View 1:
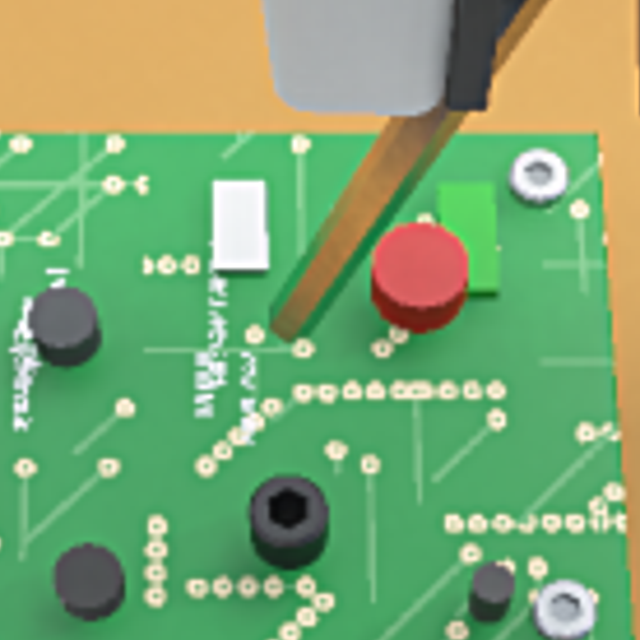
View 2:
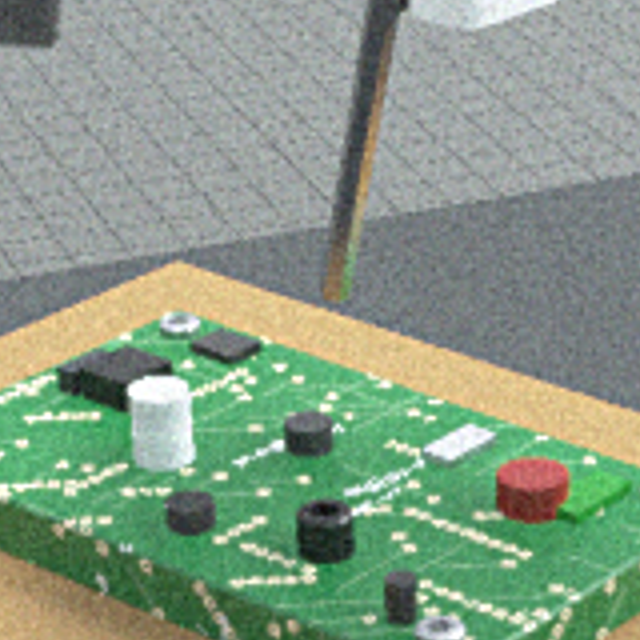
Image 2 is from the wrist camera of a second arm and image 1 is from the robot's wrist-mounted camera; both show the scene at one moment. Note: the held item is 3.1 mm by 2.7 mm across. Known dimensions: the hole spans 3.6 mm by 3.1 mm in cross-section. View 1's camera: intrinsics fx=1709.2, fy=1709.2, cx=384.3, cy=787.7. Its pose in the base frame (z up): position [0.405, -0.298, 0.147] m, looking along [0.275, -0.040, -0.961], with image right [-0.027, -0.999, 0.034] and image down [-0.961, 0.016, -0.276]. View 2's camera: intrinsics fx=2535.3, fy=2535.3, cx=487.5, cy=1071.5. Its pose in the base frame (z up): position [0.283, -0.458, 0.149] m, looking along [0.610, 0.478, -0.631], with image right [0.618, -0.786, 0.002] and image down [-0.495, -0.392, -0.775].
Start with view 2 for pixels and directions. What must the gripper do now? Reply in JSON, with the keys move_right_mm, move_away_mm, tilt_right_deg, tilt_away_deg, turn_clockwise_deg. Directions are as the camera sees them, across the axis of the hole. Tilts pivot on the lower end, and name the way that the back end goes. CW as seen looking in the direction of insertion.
{"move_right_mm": -1.8, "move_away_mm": -1.2, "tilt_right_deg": -10, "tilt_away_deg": 16, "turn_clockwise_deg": -3}
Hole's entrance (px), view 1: (288, 508)
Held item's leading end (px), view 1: (288, 323)
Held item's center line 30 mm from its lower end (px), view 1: (475, 46)
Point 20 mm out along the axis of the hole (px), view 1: (282, 372)
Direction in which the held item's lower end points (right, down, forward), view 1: [-0.34, 0.18, 0.92]
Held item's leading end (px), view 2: (333, 294)
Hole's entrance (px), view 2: (324, 509)
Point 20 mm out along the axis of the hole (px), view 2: (316, 323)
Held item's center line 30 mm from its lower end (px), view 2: (381, 19)
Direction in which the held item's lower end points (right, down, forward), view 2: [-0.19, 0.57, 0.80]
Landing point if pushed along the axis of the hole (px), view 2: (341, 503)
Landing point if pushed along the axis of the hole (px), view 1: (294, 482)
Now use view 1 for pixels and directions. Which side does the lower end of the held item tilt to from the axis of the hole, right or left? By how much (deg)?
Left, 17.8°
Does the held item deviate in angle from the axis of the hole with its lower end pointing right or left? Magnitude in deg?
Left, 17.8°
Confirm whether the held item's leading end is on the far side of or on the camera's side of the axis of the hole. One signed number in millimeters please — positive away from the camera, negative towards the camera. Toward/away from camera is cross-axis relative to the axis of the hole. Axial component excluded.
2.1
